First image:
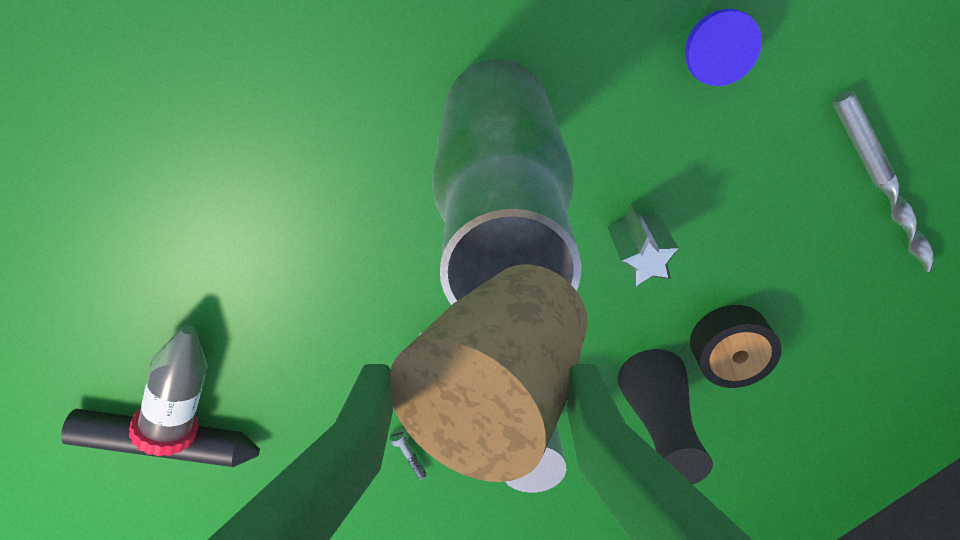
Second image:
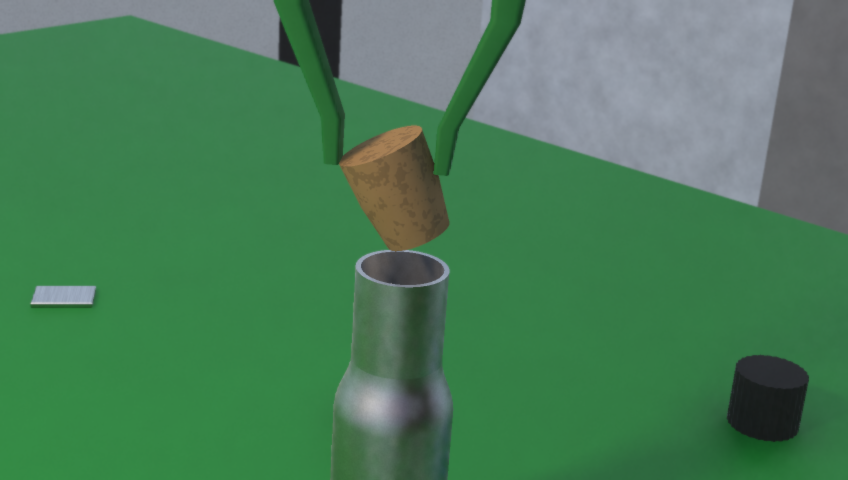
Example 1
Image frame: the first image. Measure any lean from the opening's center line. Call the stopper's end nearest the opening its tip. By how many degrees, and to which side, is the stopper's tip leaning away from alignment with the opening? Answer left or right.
26 degrees, right

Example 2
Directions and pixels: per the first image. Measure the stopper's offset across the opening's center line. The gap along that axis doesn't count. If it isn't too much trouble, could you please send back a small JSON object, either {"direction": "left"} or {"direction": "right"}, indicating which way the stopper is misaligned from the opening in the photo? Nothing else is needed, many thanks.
{"direction": "right"}

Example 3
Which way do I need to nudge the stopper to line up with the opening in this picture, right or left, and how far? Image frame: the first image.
Left, 4.9 mm

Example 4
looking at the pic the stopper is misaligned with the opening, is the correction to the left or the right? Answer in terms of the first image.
to the left

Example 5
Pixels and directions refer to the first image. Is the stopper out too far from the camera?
Yes

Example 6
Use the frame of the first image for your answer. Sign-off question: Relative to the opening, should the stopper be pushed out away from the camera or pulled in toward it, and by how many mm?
In toward the camera, 2.3 mm

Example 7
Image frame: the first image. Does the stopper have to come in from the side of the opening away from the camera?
Yes
